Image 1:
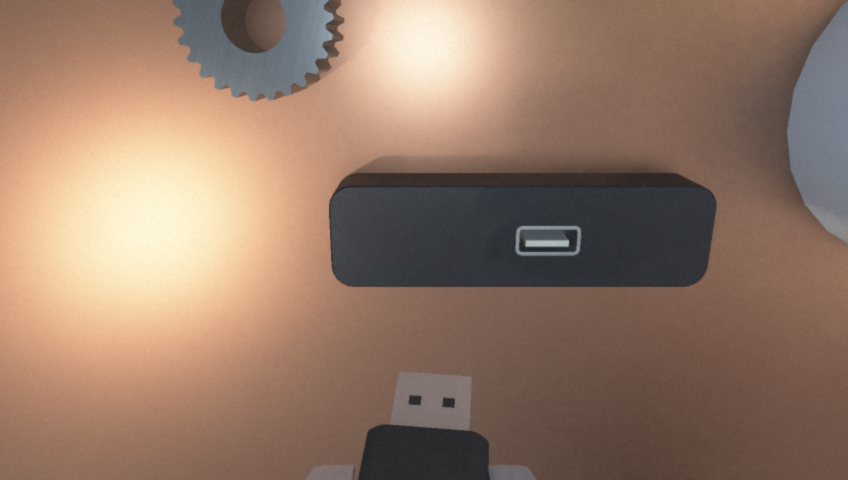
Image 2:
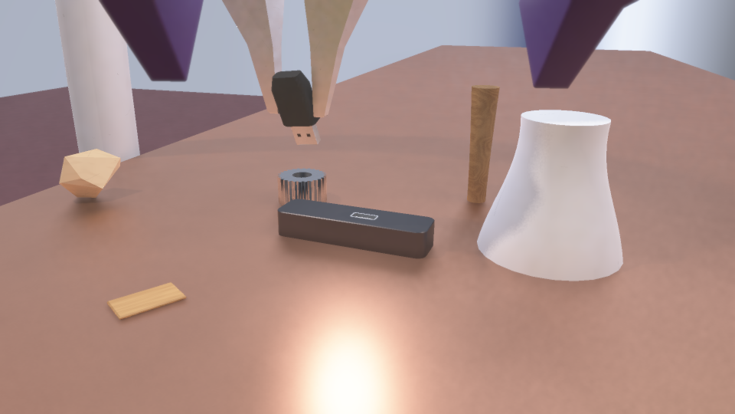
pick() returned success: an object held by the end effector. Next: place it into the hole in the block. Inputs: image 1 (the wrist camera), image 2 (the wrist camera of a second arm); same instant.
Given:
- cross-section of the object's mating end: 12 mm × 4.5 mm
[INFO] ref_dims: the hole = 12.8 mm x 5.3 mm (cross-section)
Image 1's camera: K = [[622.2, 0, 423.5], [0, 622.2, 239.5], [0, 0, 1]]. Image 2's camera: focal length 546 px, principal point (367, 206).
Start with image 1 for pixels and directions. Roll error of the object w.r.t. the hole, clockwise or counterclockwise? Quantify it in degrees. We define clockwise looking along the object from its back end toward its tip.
0°
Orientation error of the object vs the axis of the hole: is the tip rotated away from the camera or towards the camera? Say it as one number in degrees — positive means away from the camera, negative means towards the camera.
-18
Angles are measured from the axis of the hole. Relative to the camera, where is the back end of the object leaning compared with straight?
Away from the camera
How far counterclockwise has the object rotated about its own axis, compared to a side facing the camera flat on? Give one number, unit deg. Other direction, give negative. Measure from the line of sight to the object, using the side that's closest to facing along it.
5
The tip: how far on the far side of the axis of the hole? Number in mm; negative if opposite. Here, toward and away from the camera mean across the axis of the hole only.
3.8
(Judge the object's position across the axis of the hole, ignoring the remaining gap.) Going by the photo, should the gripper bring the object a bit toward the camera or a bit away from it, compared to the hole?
A bit toward the camera, 3.8 mm.
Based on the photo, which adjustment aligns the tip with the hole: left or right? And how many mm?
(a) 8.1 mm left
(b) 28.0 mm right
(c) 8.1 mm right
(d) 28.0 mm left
b
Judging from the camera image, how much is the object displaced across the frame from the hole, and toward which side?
28.0 mm toward the left
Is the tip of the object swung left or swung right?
It's swung right.
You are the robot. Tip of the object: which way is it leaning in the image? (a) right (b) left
a
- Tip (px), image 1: (435, 381)
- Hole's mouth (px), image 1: (548, 240)
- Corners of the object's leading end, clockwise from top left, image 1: (398, 370), (471, 375), (471, 393), (399, 387)
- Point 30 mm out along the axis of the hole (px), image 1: (580, 292)
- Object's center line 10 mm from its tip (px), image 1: (429, 433)
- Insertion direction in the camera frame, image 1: [0.00, -0.30, 0.95]
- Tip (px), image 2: (308, 142)
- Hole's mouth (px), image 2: (364, 216)
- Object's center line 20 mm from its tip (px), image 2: (297, 107)
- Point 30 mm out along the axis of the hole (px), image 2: (364, 161)
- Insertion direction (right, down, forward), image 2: [-0.01, 0.94, 0.34]
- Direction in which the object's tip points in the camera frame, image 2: [0.21, 0.78, 0.59]
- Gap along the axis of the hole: 40.0 mm
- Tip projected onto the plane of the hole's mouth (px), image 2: (310, 217)
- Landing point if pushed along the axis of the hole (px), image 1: (432, 290)
